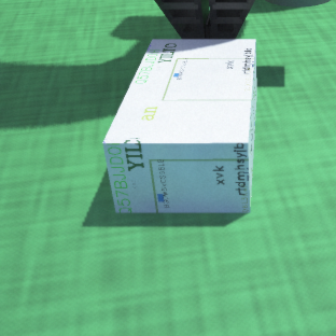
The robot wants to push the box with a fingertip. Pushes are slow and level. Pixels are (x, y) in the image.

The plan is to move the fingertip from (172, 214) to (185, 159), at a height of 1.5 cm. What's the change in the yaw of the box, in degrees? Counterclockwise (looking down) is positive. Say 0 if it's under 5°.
0
